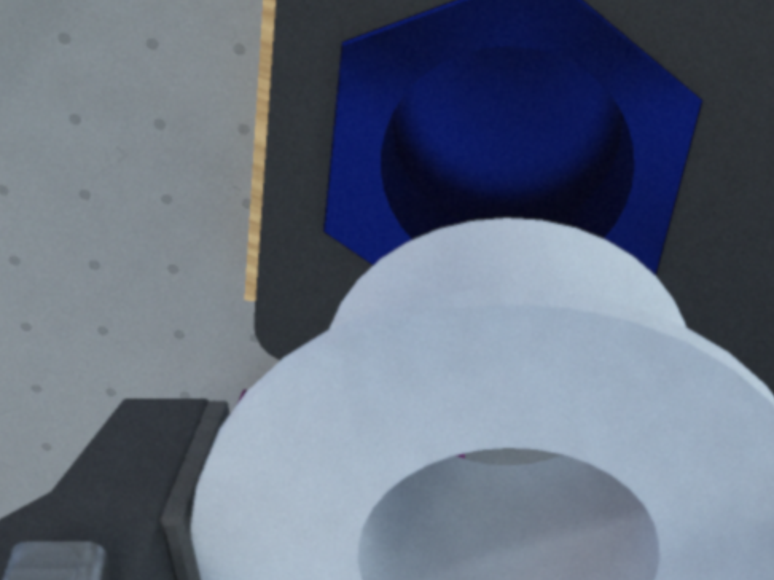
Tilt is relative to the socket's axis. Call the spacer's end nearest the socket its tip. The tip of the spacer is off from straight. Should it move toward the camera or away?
away
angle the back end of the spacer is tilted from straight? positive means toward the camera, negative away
-3°
